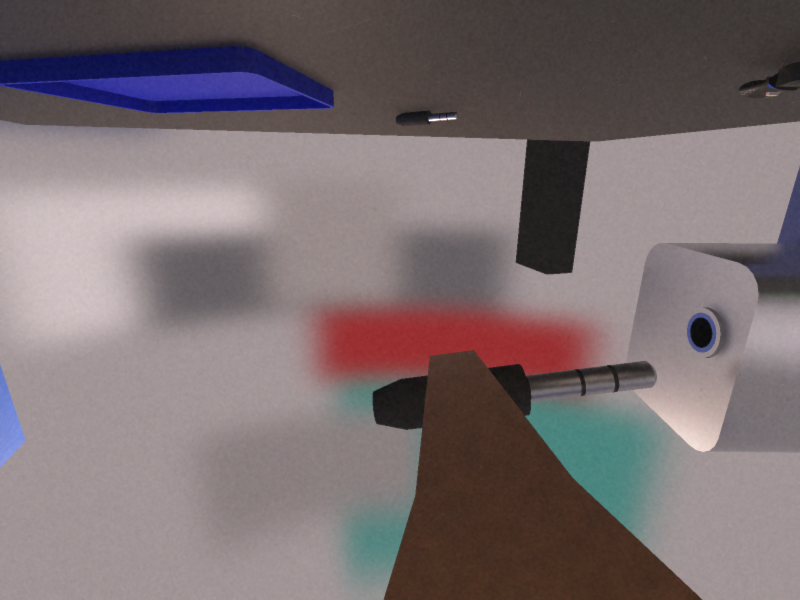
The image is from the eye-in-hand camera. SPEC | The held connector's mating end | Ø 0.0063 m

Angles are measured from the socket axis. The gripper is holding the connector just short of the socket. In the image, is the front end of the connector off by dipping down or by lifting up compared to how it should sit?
up
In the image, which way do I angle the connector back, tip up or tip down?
Tip down
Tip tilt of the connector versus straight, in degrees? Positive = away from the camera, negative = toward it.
-3°
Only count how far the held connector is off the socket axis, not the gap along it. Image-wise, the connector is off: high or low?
Low
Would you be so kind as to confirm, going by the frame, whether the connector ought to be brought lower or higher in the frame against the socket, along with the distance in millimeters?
Higher, 9.6 mm
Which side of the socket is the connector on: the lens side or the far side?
the far side
